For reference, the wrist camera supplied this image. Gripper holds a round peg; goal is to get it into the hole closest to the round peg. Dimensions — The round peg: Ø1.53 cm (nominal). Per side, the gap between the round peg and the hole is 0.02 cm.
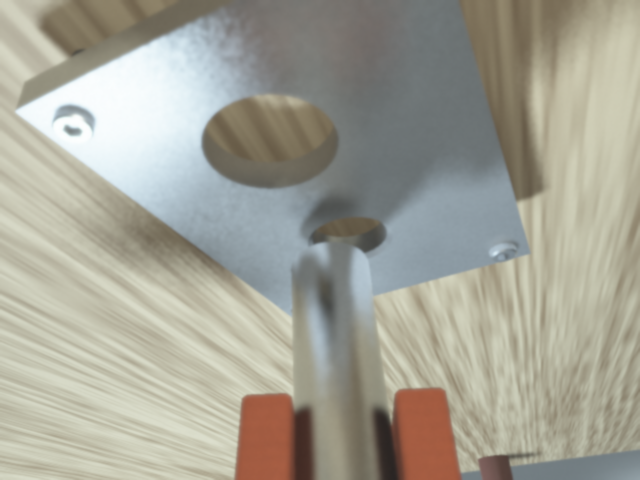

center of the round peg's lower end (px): (329, 267)
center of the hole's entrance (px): (350, 241)
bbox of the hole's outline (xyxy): [312, 220, 387, 260]
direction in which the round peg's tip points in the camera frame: [-0.05, -0.74, 0.67]
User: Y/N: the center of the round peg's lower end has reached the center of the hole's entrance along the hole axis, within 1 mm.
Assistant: no
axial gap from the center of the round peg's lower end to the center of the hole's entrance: 7 mm
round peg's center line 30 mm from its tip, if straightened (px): (344, 422)
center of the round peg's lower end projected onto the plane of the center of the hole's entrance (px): (327, 238)
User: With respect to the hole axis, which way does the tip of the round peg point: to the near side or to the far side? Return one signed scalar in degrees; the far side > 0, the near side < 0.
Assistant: 10
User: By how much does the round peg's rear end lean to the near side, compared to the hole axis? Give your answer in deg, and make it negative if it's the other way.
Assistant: 10
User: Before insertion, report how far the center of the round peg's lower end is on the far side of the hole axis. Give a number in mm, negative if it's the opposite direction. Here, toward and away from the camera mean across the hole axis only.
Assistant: -2
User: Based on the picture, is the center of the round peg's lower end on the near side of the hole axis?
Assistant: yes
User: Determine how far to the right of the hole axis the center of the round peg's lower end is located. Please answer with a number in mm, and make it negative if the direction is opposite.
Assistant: -5
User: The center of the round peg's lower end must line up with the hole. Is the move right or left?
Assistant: right
